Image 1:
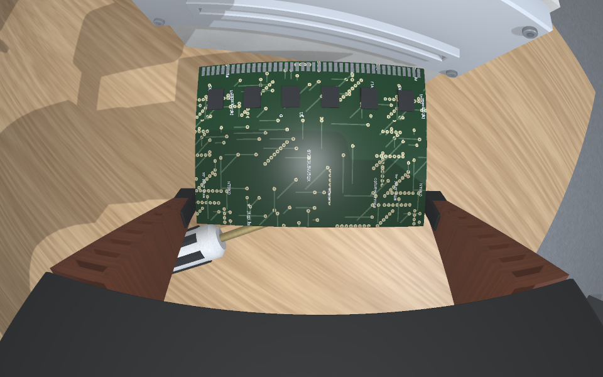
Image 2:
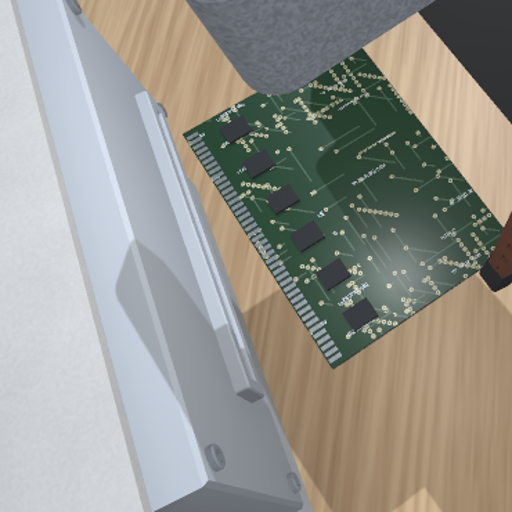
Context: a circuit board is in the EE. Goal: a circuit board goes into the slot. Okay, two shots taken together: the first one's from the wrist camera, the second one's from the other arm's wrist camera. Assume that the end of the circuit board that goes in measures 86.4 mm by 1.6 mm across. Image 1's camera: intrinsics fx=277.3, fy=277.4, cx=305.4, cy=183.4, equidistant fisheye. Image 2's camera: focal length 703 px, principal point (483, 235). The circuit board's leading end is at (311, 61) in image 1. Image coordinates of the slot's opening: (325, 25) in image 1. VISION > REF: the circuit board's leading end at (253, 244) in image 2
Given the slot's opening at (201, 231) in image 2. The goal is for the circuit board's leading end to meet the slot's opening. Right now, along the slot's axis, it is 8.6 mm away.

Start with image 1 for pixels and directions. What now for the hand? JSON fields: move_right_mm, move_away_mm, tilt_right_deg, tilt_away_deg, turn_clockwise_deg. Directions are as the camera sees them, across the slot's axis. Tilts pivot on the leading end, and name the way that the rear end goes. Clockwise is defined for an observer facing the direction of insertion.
{"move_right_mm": 2.6, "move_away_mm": -13.8, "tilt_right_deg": -9, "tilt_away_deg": -2, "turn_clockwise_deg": 5}
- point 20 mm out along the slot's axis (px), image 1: (316, 79)
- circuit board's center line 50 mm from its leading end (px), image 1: (310, 198)
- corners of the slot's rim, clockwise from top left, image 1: (199, 8), (445, 57), (440, 60), (201, 13)
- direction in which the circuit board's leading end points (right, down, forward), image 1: [0.01, -1.00, -0.08]
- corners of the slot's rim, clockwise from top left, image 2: (156, 108), (161, 114), (254, 377), (250, 374)
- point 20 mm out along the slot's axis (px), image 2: (271, 199)
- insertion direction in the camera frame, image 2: [-0.89, 0.43, -0.13]
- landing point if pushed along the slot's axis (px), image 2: (224, 258)
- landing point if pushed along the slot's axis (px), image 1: (315, 41)
